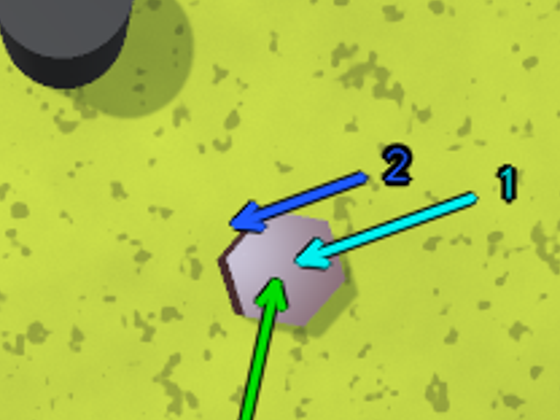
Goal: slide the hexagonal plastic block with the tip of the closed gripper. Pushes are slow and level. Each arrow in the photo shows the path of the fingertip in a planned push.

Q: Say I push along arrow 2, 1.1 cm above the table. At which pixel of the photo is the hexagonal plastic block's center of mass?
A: (279, 269)

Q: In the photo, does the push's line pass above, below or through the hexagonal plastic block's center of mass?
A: Above it

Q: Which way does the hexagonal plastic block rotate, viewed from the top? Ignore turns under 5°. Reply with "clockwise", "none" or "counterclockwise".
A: counterclockwise
